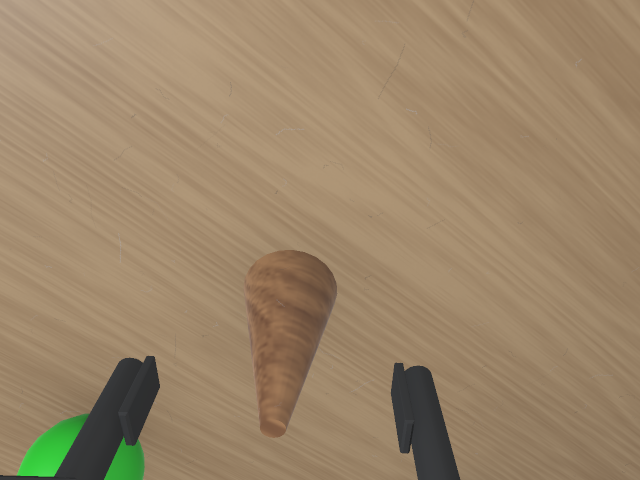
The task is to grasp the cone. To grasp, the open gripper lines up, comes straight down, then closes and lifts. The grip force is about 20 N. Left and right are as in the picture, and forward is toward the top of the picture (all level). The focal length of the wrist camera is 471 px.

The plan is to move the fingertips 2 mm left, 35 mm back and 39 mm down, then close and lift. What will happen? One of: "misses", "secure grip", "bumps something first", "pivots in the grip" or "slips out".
secure grip

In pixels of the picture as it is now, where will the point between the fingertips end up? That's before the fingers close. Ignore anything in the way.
(284, 367)

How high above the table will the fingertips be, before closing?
45 mm
